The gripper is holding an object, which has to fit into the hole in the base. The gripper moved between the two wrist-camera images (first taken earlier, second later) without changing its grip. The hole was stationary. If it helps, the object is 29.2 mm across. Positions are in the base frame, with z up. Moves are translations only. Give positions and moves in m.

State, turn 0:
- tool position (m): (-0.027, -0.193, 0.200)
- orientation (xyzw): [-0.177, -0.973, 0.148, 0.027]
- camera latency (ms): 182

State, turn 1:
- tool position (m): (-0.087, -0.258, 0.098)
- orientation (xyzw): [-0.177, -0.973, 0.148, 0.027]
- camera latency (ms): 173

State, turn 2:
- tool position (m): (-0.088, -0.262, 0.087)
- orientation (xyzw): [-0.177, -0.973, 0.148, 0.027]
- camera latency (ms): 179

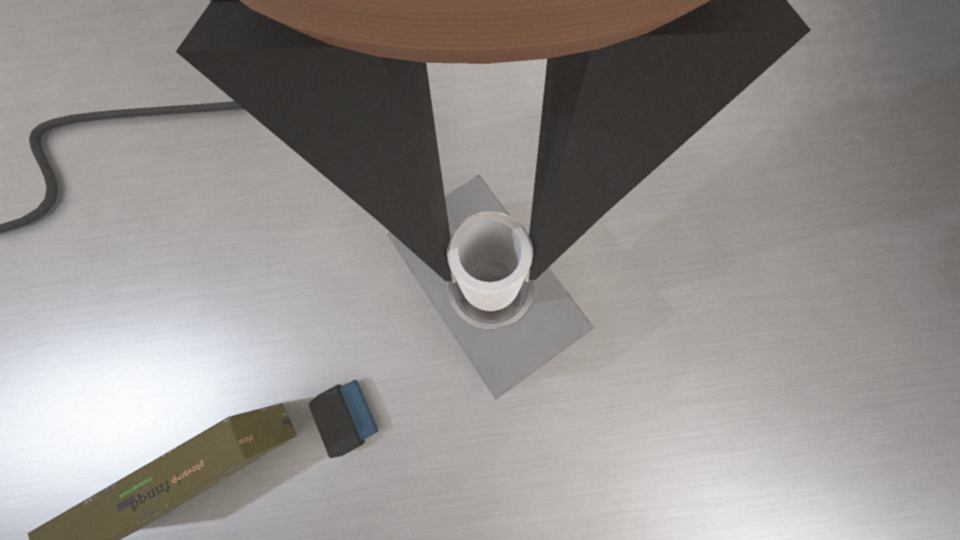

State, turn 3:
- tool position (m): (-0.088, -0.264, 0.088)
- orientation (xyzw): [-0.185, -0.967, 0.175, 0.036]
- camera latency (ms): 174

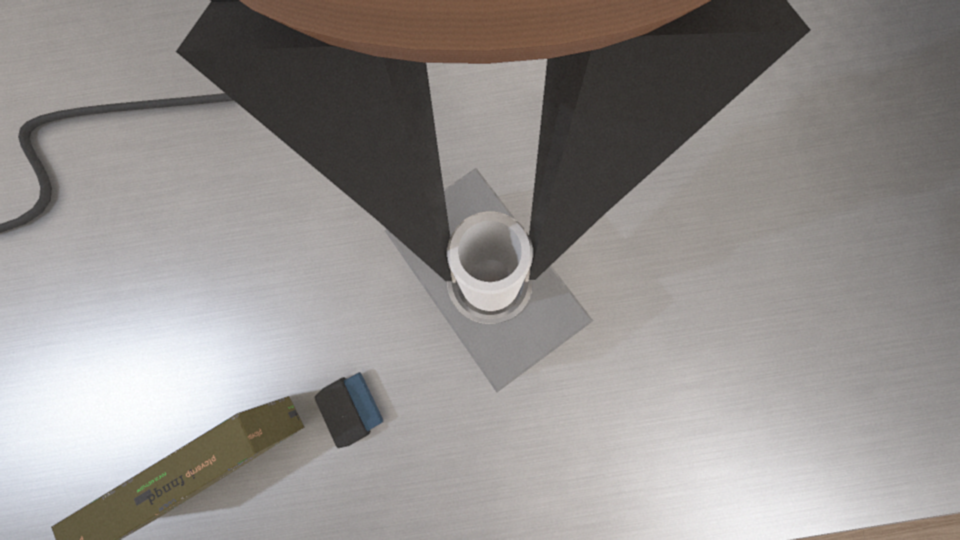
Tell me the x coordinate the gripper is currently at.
-0.088

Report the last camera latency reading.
174 ms

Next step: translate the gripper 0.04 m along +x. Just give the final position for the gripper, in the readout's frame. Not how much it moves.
(-0.048, -0.264, 0.088)
